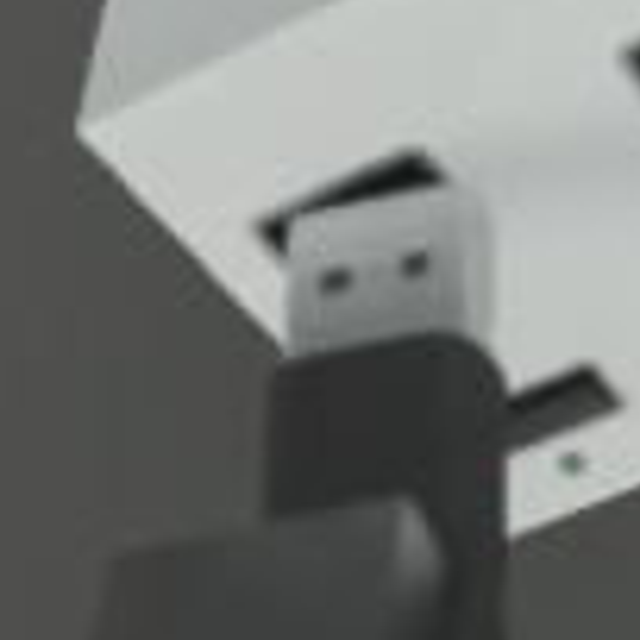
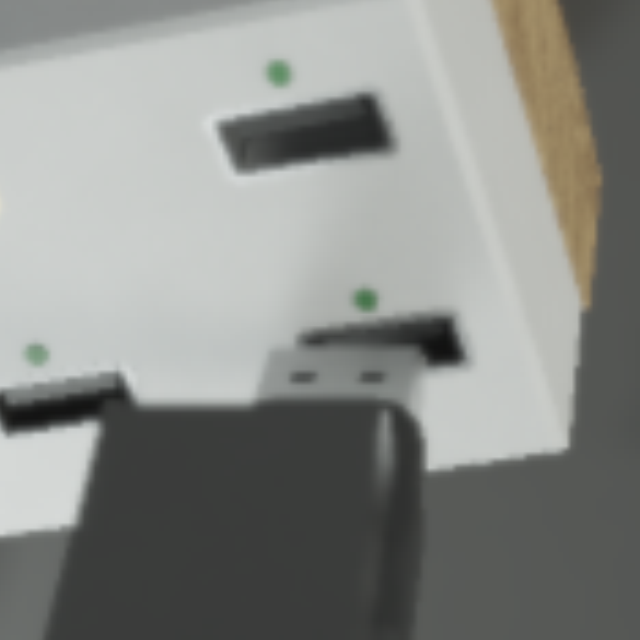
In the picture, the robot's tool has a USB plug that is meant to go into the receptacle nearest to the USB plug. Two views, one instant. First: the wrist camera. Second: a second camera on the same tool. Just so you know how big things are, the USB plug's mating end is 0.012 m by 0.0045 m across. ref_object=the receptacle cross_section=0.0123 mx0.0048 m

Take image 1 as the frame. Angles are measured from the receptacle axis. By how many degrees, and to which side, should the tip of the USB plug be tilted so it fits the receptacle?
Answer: 4° to the right

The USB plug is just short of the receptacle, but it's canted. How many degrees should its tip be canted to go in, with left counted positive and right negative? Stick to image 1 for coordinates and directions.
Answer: -4°

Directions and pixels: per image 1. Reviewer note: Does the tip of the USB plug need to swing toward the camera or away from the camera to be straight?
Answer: The tip needs to swing 10° away from the camera.

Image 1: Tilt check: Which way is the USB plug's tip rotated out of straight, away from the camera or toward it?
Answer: The tip is rotated 10° toward the camera.

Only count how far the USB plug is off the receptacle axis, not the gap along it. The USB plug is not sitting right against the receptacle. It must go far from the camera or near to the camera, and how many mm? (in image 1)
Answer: Far from the camera, by 1.9 mm.

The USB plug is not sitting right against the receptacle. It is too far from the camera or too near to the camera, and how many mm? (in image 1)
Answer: Too near to the camera, by 1.9 mm.

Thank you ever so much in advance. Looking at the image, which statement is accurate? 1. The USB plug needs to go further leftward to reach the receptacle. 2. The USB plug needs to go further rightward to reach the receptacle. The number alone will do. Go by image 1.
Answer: 1

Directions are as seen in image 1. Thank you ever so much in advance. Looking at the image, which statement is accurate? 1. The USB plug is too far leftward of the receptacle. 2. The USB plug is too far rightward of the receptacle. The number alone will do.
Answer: 2

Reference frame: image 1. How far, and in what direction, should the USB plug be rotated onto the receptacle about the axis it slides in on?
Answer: 12 degrees counterclockwise

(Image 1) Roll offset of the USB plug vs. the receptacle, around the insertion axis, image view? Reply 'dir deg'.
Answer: cw 12

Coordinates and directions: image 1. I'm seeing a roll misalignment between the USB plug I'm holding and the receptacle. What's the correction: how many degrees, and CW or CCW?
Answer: 12° CCW
